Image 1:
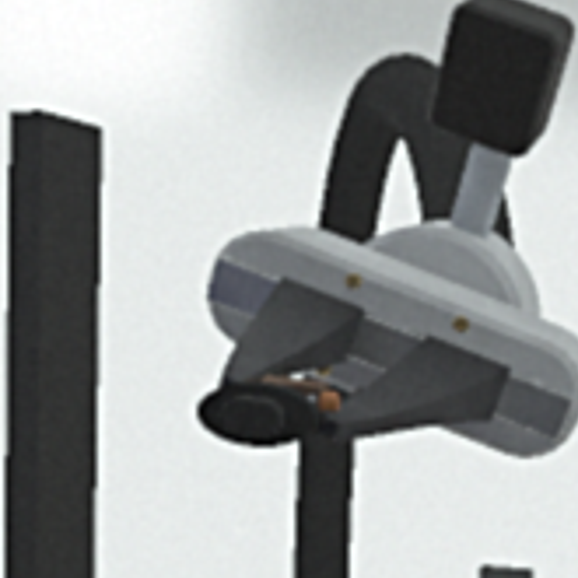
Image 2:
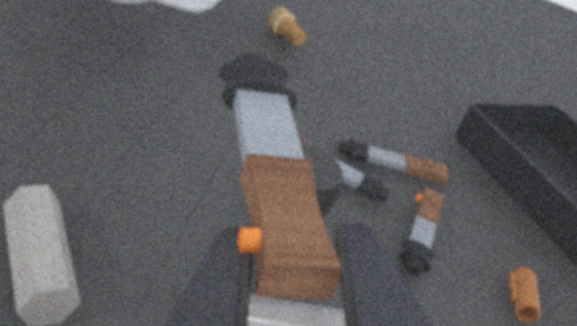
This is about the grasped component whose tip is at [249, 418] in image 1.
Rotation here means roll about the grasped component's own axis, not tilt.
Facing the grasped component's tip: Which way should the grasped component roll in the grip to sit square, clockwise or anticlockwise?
clockwise

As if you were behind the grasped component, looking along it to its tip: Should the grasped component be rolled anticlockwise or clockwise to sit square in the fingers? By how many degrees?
anticlockwise, 16°
